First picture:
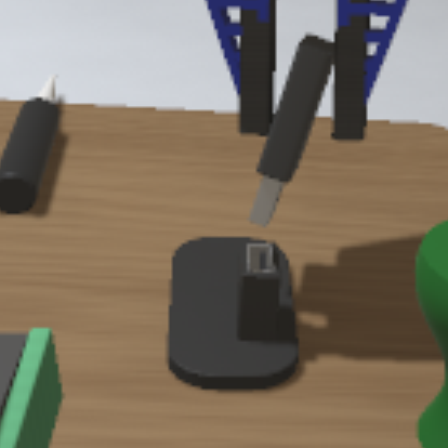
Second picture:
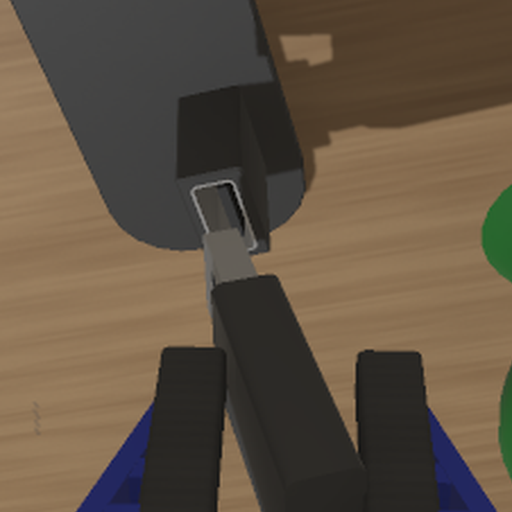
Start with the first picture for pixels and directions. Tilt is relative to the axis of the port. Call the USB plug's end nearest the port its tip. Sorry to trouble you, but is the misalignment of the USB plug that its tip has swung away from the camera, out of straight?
No
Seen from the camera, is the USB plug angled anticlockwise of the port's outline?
No
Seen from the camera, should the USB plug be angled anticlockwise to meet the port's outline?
Yes
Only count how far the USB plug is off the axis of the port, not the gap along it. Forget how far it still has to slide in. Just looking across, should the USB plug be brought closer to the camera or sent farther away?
closer
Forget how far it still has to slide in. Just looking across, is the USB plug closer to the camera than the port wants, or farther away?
farther away
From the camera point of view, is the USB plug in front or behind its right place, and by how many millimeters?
Behind, 1.3 mm
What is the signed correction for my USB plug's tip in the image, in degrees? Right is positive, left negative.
14°
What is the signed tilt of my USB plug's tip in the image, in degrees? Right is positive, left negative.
-14°
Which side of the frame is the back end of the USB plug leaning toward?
Right
